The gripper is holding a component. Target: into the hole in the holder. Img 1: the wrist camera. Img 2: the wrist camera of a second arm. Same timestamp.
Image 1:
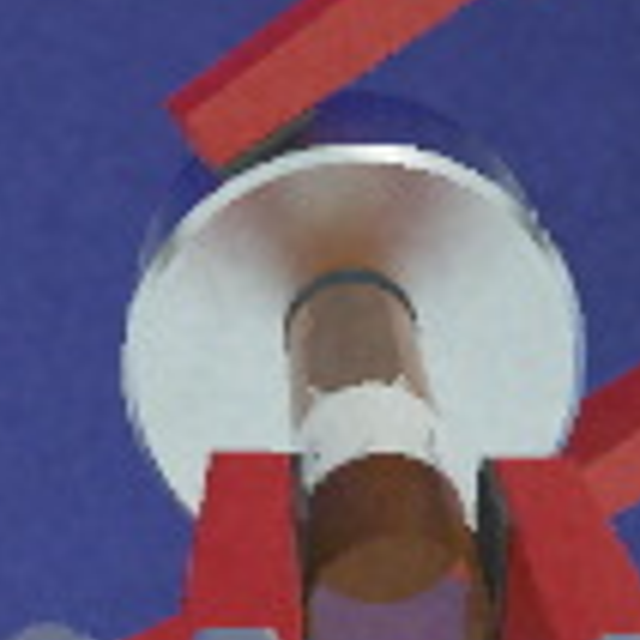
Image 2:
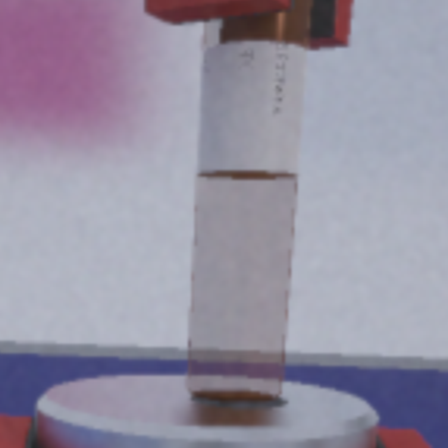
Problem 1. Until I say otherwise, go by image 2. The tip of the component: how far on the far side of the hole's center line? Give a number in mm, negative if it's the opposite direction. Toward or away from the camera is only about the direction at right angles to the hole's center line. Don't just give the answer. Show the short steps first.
Image 2: tip at (233, 395), hole at (239, 399)
Image 1: tip at (350, 343), hole at (350, 333)
Let g be the gap along the axis, d the offset away from image 2's camera, and s the offset to the right in image 2
s ≈ -1.1 mm
In image 2 it looks 0.8 mm out along the axis: 0.99 g + 0.16 d = 0.8
In image 1 it looks -0.2 mm across the axis (right is positive): -0.98 d - 0.21 s = -0.2
Solving: g = 0.7 mm, d = 0.4 mm
Answer: +0.4
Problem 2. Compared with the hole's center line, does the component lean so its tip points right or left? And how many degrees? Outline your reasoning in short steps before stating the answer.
Tip at (233, 395)
50 mm back along its center line: (251, 108)
If it were straight, that would be at (250, 108)
The difference has a component of 0.0 px right
At about 5.81 px/mm, that's 0.0 / 5.81 = 0.0 mm
Its tail end leans asin(0.0 / 50) = 0° that way
Answer: 0°
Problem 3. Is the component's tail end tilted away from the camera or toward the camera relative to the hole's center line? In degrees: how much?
0°
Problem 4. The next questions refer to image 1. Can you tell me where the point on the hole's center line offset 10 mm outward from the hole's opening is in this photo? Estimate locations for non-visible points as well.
(354, 358)
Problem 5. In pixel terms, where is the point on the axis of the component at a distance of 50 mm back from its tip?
(376, 496)
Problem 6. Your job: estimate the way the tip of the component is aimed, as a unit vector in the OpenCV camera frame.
[0.01, -0.47, 0.88]
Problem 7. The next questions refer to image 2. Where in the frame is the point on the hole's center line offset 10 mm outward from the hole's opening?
(242, 346)
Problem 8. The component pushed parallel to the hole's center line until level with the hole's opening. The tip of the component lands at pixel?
(233, 399)
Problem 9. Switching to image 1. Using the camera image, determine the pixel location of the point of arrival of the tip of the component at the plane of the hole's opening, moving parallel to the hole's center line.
(350, 341)
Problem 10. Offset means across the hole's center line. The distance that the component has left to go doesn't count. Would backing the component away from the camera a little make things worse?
Yes
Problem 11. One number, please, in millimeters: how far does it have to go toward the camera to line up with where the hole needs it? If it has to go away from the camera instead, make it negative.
+1.1 mm
